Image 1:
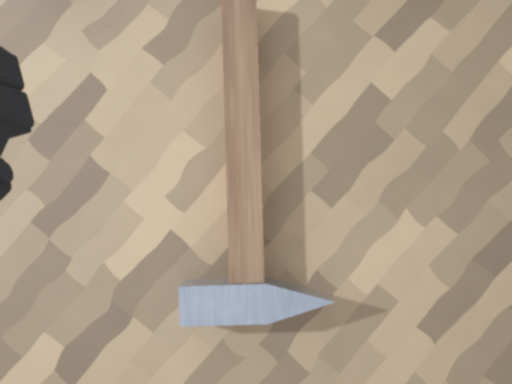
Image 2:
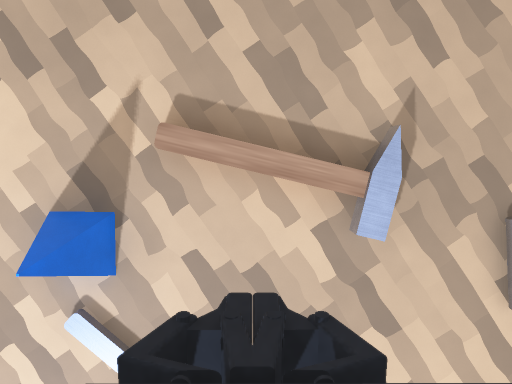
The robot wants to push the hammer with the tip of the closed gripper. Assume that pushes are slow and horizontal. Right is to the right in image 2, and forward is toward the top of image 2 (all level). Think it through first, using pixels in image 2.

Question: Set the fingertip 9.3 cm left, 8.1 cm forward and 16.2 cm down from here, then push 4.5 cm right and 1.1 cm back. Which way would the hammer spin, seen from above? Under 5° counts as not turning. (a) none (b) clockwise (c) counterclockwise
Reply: Center of mass: (365, 188)
Path: (128, 131) to (188, 146)
The line of the push goes through the center of mass.
That leaves almost no lever to turn it.
Answer: a
